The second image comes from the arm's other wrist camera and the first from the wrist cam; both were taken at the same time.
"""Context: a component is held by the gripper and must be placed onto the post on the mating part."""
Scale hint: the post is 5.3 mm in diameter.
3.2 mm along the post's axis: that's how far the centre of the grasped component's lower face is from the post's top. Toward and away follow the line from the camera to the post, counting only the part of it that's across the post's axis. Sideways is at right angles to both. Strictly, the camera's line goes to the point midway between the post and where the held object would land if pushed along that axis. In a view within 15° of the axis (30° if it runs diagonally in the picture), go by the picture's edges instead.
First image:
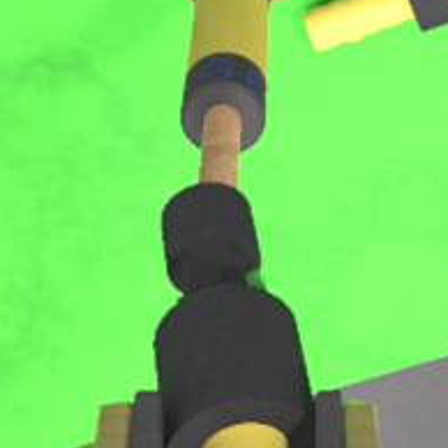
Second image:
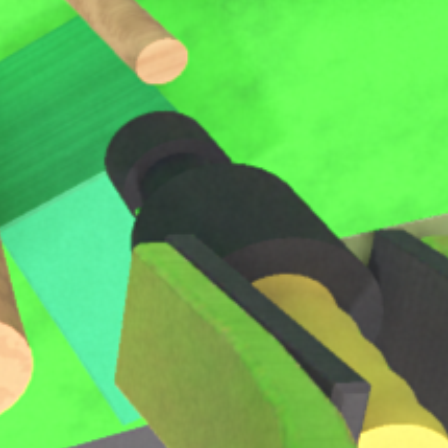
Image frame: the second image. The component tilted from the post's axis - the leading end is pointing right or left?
right

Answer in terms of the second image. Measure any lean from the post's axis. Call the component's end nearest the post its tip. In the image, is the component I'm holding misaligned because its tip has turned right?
Yes

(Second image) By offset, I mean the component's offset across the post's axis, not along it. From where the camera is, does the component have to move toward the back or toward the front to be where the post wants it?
front

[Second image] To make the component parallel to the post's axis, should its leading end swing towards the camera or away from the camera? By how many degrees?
11° towards

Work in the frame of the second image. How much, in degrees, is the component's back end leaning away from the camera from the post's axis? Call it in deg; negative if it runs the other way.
-11

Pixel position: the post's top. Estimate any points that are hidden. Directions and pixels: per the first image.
[210, 267]

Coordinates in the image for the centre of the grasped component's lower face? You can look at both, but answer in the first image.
[206, 216]

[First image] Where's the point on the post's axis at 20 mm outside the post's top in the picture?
[201, 378]

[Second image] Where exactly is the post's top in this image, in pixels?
[161, 61]

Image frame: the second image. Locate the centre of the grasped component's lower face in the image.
[156, 155]

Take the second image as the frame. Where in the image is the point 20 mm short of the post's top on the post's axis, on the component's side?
[255, 153]

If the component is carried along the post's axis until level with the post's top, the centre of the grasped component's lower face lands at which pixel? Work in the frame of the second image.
[144, 141]

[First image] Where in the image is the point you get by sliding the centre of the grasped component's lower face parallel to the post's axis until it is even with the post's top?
[207, 200]

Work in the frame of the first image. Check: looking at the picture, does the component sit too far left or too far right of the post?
Too far left
